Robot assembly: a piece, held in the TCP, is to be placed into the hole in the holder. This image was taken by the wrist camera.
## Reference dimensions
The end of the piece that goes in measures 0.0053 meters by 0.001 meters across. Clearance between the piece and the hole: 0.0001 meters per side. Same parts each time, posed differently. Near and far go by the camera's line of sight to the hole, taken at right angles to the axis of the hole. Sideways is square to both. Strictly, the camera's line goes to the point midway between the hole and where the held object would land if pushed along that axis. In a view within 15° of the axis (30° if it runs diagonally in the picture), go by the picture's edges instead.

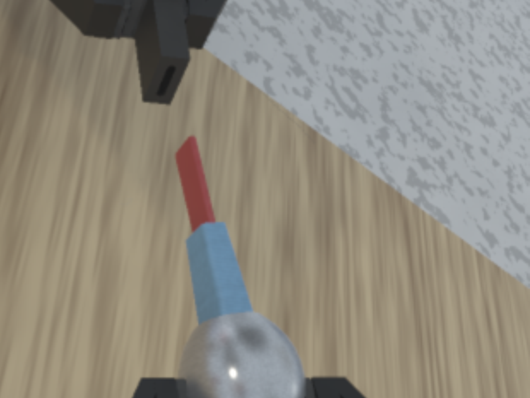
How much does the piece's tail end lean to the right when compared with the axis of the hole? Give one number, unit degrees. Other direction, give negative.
4
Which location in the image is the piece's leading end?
(184, 145)

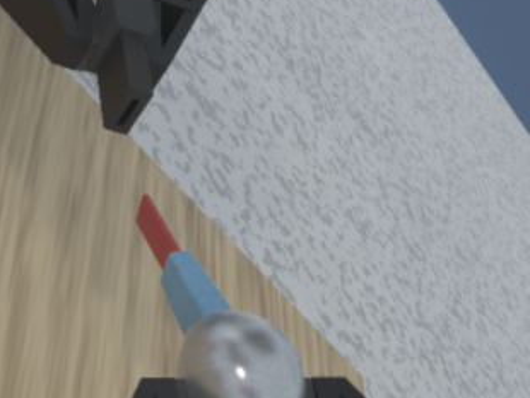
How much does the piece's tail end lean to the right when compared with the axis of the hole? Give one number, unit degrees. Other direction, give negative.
15
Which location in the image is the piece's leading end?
(141, 207)

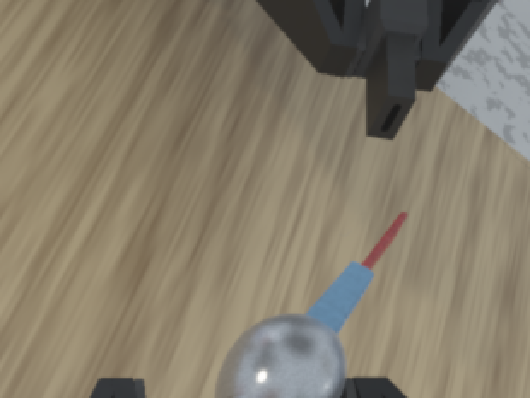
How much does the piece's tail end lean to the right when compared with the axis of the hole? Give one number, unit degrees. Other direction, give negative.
-25
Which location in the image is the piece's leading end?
(398, 224)
